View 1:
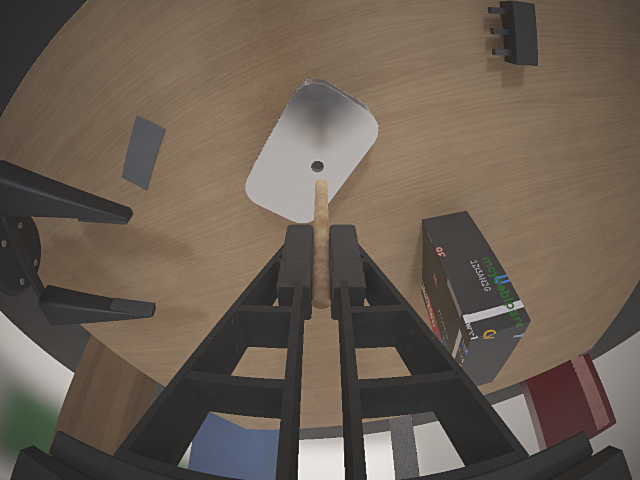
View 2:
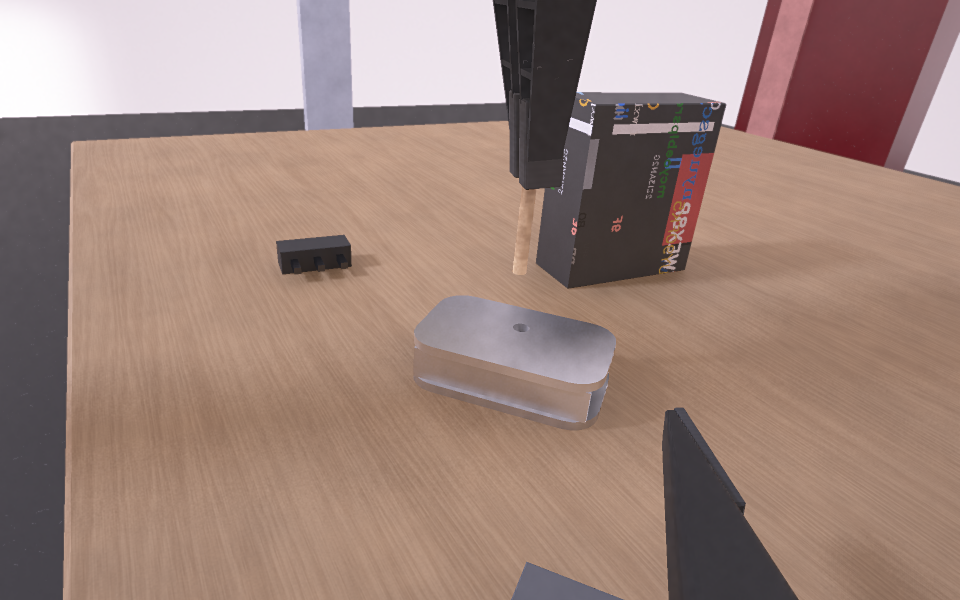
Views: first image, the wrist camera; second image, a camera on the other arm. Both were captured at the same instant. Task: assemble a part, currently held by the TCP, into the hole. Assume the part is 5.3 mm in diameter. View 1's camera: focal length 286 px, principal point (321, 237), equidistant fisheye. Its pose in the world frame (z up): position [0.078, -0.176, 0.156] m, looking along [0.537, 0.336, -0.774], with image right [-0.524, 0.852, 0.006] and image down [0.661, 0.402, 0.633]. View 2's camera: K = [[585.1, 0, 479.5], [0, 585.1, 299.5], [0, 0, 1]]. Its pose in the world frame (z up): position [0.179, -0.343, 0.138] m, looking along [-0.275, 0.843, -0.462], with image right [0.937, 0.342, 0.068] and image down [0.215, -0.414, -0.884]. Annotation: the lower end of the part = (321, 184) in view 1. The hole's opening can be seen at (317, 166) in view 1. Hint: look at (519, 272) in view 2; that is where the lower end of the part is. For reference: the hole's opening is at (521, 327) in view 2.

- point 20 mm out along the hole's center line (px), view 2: (526, 283)
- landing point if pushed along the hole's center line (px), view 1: (320, 161)
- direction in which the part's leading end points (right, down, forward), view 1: [0.00, -0.64, 0.77]
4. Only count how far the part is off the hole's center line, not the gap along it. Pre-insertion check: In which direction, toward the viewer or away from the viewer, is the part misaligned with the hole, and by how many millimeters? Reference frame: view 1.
Toward the viewer, 2.7 mm
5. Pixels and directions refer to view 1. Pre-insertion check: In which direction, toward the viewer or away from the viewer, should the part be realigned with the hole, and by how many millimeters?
Away from the viewer, 2.7 mm
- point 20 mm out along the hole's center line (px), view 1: (317, 185)
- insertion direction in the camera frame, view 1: [-0.01, -0.63, 0.77]
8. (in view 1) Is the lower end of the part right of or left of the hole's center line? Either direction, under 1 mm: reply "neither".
right
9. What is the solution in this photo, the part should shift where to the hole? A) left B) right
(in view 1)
A
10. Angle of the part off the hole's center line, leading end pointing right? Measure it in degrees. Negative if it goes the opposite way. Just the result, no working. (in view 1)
0
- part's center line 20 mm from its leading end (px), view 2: (525, 223)
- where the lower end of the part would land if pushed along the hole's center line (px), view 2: (513, 325)
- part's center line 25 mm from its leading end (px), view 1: (321, 217)
